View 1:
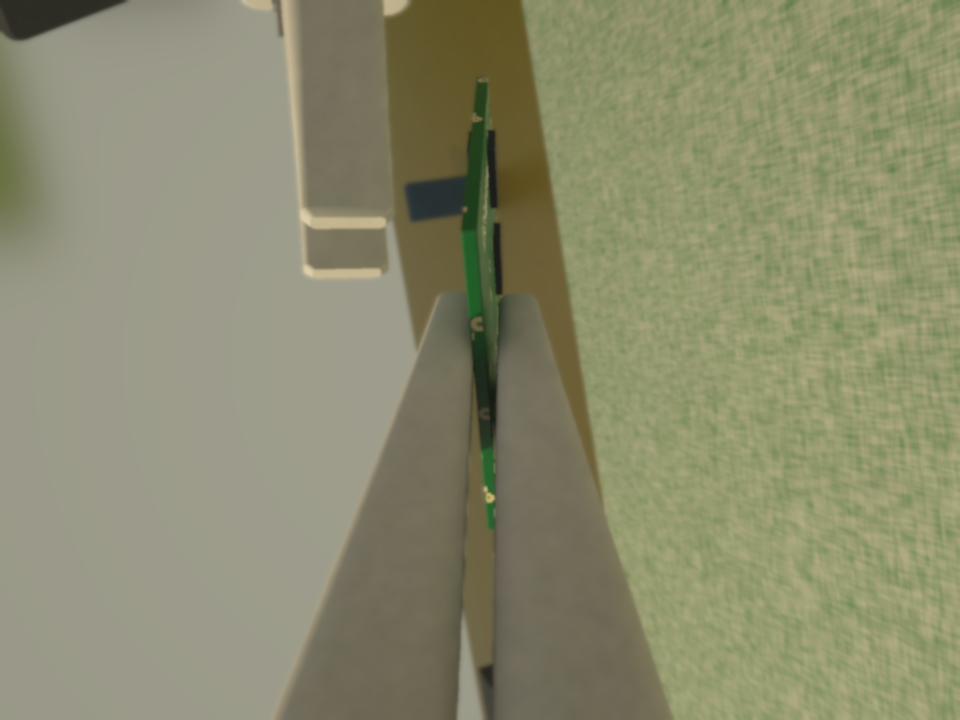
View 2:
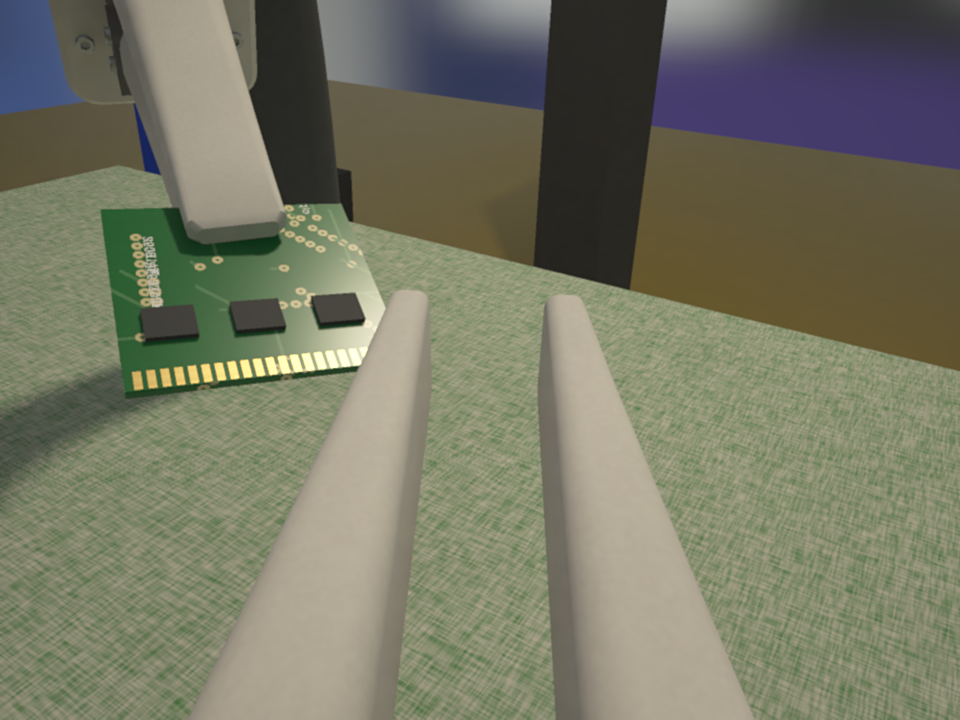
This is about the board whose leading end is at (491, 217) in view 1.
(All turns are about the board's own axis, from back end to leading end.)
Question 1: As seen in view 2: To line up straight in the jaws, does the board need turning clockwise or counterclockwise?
Counterclockwise

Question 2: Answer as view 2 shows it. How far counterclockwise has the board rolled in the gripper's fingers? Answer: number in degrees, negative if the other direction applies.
-5

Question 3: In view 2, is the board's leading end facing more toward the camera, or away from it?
Toward

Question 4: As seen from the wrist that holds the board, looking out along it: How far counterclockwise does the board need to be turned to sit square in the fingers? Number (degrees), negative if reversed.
-5
